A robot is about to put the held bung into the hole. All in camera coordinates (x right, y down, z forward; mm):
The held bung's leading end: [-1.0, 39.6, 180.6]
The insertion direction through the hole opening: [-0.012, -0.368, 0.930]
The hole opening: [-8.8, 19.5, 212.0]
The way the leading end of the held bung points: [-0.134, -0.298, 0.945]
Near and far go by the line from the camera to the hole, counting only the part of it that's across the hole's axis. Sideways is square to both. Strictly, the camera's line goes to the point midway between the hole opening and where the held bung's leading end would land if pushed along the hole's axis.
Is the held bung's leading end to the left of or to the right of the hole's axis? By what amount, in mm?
Right, 8 mm

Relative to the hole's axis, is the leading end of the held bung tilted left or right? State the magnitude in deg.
Left, 7°

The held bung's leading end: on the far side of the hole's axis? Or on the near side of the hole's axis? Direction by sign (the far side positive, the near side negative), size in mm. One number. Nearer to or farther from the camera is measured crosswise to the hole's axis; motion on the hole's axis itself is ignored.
7

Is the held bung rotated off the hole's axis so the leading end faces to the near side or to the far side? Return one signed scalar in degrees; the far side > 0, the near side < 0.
4
